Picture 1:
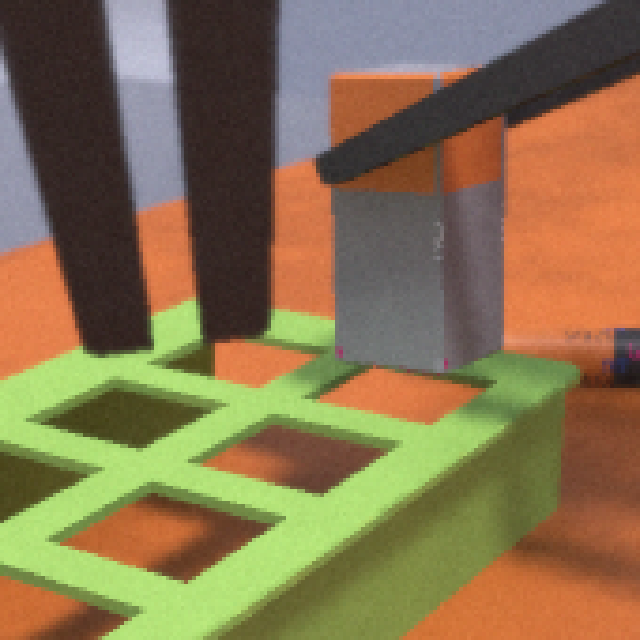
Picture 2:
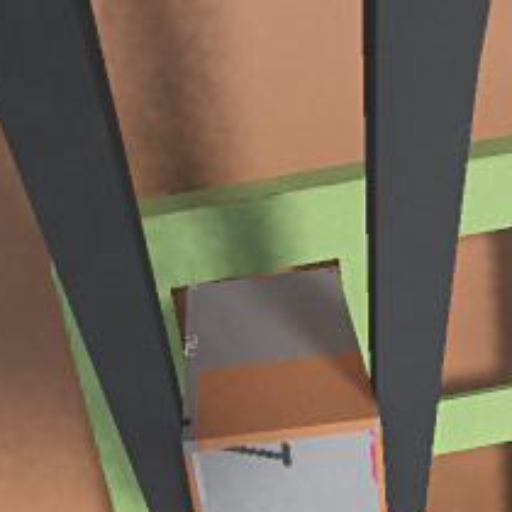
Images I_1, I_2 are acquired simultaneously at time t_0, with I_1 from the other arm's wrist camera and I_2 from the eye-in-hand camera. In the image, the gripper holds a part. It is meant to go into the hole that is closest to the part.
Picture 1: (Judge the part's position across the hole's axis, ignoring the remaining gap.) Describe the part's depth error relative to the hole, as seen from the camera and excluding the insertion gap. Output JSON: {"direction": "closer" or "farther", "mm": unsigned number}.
{"direction": "closer", "mm": 1.6}
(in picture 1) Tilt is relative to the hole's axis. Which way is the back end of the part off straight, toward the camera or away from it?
Away from the camera, by 6°.
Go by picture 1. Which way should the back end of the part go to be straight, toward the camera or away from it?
Toward the camera, by 6°.
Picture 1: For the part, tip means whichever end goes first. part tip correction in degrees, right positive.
-2
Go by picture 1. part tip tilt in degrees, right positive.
2
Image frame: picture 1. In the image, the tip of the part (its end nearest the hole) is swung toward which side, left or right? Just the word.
right
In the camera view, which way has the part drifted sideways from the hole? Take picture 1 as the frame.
To the right
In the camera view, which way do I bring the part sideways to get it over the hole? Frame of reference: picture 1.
To the left
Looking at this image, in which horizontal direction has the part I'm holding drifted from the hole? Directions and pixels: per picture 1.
To the right.
